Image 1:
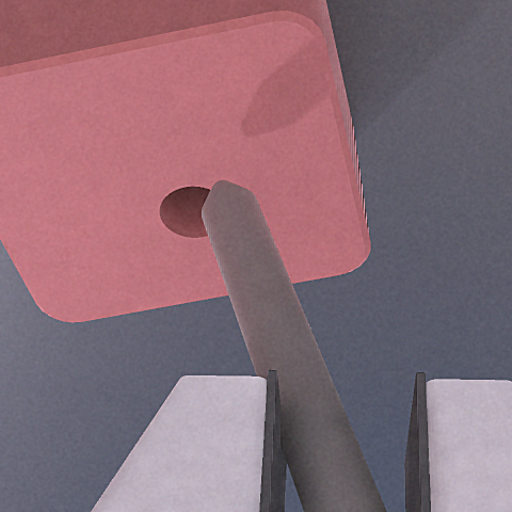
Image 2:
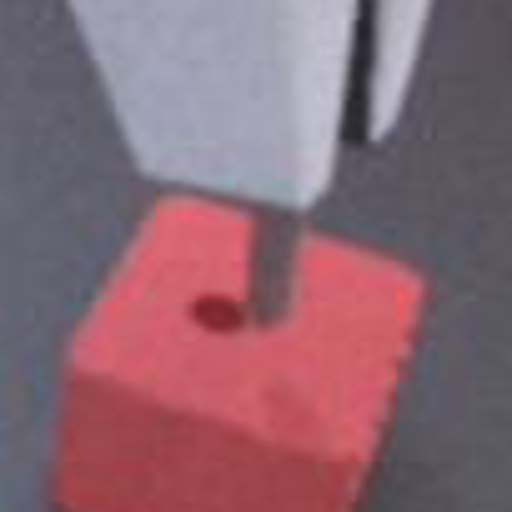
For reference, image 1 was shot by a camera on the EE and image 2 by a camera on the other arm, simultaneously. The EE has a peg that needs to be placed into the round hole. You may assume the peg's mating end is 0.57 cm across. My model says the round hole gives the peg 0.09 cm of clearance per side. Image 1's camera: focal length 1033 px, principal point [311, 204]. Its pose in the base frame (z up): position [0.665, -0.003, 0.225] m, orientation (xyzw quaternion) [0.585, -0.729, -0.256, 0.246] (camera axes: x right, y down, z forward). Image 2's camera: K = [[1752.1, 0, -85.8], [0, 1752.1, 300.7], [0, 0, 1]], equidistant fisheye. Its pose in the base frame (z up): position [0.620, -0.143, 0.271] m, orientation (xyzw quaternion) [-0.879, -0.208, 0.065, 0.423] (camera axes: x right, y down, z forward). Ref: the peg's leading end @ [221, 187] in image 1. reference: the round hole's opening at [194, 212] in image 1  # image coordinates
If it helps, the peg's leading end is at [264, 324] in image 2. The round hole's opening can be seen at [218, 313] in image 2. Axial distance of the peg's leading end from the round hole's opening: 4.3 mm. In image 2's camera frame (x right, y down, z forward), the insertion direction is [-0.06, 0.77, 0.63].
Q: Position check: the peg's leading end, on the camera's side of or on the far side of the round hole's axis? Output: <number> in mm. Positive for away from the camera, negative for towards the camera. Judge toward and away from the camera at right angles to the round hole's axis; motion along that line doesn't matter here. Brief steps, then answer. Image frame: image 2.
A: Image 2: leading end at [264, 324], round hole at [218, 313]
Image 1: leading end at [221, 187], round hole at [194, 212]
Let g be the gap along the axis, d the offset away from image 2's camera, and s the offset to the right in image 2
s ≈ 5.5 mm
In image 2 it looks -0.1 mm out along the axis: 0.79 g + 0.62 d - 0.01 s = -0.1
In image 1 it looks 2.6 mm across the axis (right is positive): -0.9 d - 0.43 s = 2.6
Solving: g = 4.3 mm, d = -5.5 mm
=> -5.5

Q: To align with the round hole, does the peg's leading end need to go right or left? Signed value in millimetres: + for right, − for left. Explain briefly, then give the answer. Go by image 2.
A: Leading end at [264, 324], round hole at [218, 313]
Gap along the axis ≈ 4.3 mm
Pushed straight in, it lands at [257, 352]
Its miss has a component of 46.6 px right
Scale that way ≈ 8.46 px/mm
Offset = 46.6 / 8.46 = 5.5 mm
=> -5.5

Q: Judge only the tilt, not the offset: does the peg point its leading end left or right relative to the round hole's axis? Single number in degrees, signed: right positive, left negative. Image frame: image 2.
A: +4

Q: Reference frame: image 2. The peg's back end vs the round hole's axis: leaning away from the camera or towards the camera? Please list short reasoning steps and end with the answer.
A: Leading end at [264, 324]
10 mm back along its center line: [271, 268]
If it were straight, that would be at [281, 255]
The difference has a component of 12.2 px towards the camera
At about 5.32 px/mm, that's 12.2 / 5.32 = 2.3 mm
Its back end leans asin(2.3 / 10) = 13° that way, so its leading end points away from the camera
=> Towards
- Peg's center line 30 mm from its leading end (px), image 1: [309, 418]
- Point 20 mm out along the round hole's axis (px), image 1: [188, 354]
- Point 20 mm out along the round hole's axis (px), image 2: [248, 176]
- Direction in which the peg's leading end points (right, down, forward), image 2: [0.08, 0.63, 0.77]
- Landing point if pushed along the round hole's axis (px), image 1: [221, 160]

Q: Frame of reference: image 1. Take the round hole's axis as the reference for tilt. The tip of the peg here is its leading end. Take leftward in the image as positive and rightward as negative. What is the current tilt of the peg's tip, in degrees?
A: 14°

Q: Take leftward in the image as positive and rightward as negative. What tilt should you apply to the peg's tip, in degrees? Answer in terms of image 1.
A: -14°
